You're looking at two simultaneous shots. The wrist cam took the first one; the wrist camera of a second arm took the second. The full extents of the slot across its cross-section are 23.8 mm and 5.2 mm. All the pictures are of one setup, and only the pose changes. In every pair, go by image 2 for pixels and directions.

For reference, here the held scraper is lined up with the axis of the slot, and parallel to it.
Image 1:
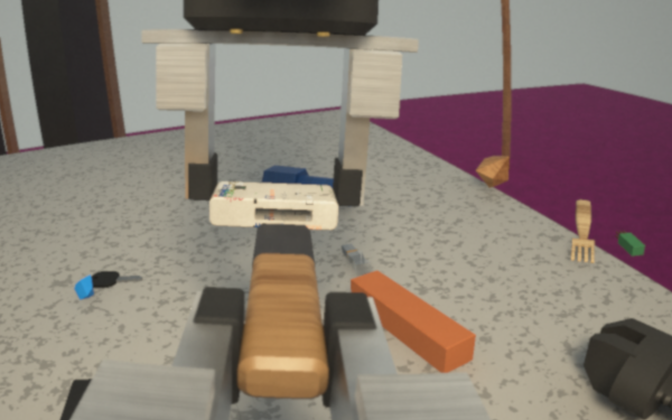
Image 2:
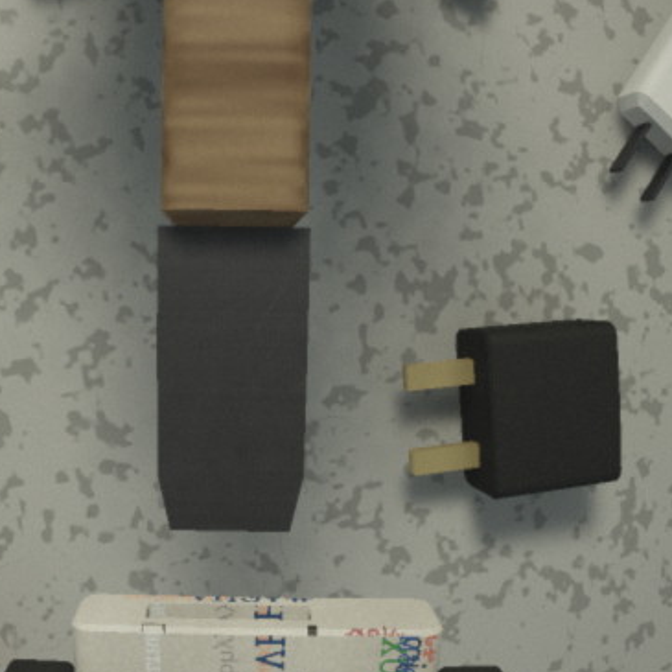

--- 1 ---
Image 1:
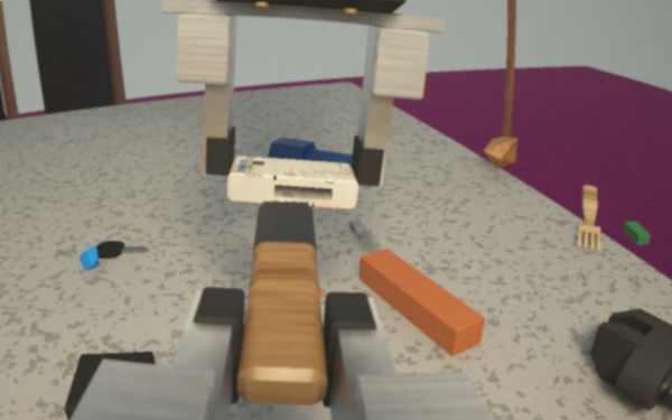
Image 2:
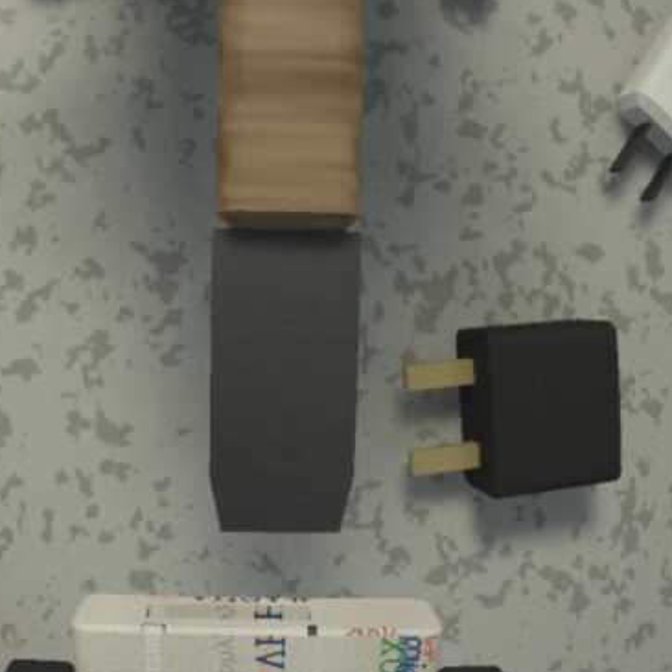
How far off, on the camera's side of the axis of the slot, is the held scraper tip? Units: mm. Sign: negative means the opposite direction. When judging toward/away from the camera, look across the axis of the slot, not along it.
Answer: 0
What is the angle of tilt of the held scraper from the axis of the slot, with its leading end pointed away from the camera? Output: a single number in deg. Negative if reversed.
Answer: -3
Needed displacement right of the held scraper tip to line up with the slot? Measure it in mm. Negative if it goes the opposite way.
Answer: -7

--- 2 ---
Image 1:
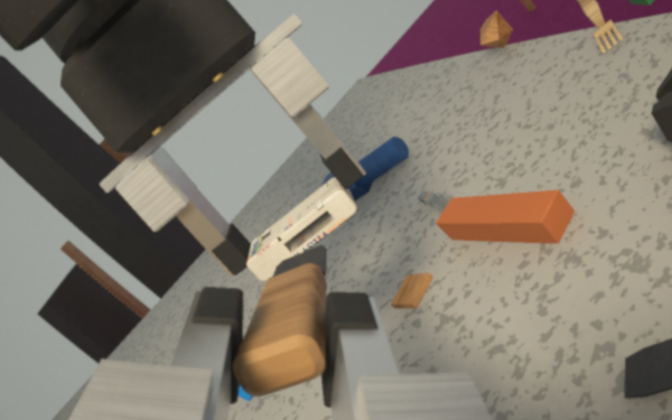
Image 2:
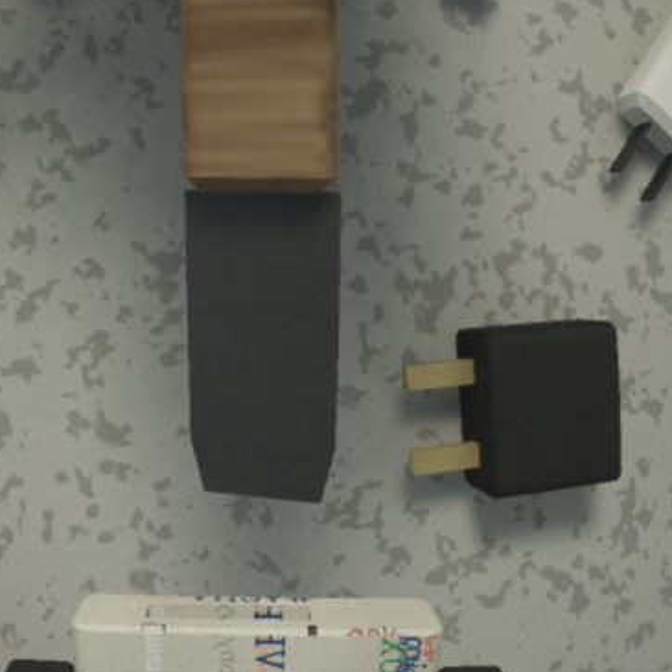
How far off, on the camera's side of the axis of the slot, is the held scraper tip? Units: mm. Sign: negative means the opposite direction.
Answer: -1
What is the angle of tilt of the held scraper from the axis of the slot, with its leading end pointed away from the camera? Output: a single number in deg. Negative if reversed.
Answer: 7
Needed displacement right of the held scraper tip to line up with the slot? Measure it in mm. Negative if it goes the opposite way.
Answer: -4
